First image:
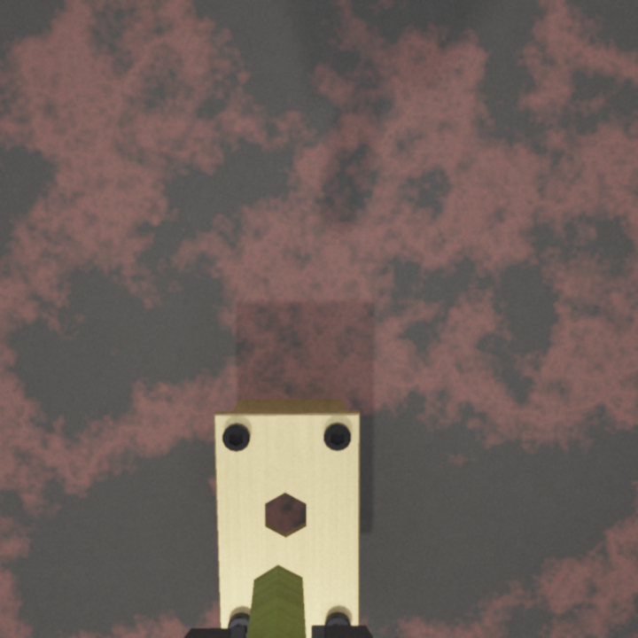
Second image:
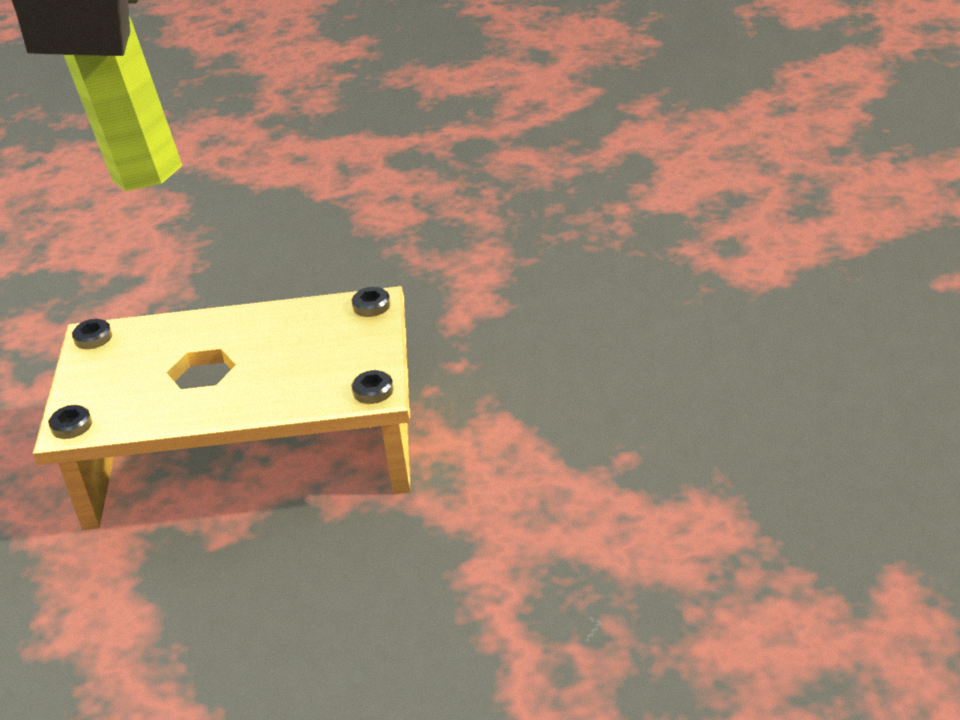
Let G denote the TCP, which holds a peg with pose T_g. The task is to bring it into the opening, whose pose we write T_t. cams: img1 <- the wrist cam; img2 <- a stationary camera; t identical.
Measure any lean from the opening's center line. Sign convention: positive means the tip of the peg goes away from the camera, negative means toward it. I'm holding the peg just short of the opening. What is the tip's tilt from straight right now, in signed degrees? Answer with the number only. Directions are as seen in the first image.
6
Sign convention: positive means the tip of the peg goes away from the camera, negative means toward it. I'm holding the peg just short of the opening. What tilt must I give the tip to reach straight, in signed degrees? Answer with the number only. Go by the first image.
-6
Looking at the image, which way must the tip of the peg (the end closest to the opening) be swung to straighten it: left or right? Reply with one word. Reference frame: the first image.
right
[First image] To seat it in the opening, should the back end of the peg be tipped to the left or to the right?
left
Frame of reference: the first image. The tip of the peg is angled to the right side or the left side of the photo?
It is angled to the left side.
